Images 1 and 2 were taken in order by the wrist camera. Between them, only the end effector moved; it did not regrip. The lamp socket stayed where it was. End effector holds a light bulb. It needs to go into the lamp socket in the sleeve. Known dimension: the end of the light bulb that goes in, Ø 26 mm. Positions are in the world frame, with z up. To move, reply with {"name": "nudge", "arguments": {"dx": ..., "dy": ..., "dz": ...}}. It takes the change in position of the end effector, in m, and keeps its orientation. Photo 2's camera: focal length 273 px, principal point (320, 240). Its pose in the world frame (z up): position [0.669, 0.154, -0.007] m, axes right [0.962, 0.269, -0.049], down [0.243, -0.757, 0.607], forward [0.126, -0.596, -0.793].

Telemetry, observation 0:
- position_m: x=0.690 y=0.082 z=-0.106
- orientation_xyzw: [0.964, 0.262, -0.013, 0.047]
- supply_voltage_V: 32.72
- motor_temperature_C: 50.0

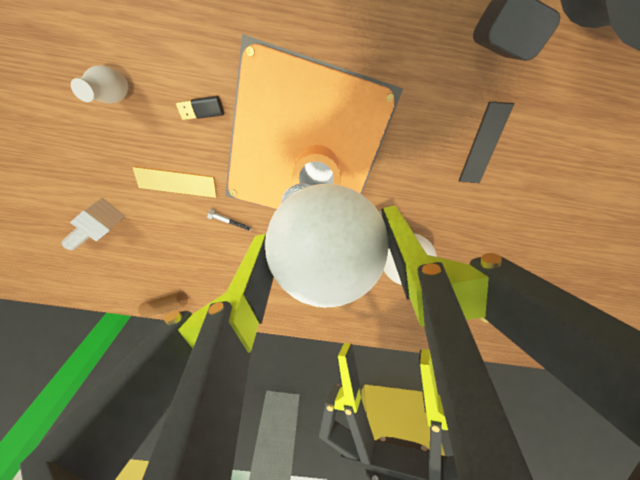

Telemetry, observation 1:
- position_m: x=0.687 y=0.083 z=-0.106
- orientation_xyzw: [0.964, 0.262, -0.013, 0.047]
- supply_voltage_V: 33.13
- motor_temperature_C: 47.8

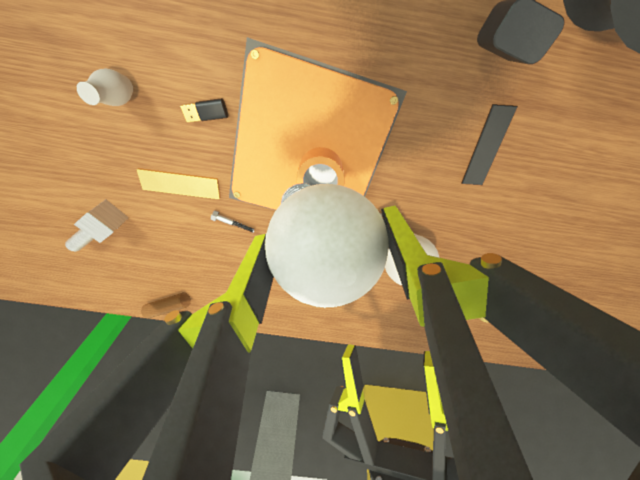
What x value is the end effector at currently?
0.687
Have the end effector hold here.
{"name": "nudge", "arguments": {"dx": 0.000, "dy": 0.000, "dz": 0.000}}
